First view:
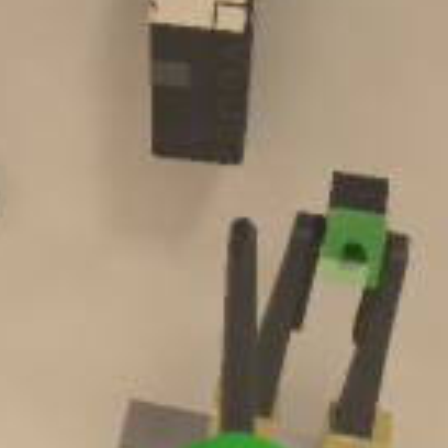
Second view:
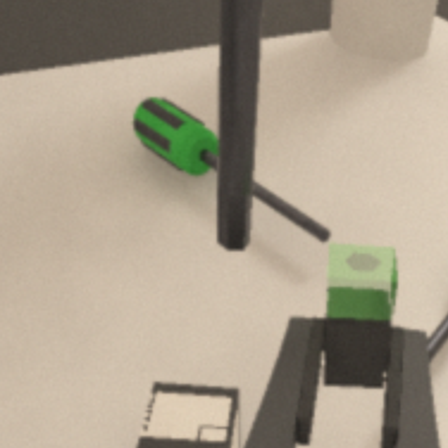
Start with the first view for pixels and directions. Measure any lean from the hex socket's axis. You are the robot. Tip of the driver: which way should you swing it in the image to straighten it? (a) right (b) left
a
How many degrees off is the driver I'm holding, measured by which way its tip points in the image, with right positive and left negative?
-5°
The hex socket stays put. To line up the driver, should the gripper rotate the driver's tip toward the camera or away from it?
Rotate the tip 2° toward the camera.
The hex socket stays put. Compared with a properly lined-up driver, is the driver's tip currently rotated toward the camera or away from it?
The tip is rotated 2° away from the camera.
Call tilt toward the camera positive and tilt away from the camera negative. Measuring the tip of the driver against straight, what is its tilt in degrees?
-2°
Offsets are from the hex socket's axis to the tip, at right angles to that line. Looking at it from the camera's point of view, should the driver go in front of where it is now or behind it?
behind
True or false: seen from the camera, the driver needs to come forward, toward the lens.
False
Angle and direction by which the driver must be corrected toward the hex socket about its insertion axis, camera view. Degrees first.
15° clockwise
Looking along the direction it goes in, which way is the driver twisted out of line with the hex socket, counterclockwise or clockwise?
It's twisted 15° counterclockwise out of line.
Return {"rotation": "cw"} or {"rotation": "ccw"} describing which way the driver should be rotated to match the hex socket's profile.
{"rotation": "cw"}
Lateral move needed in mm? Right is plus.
22.4 mm
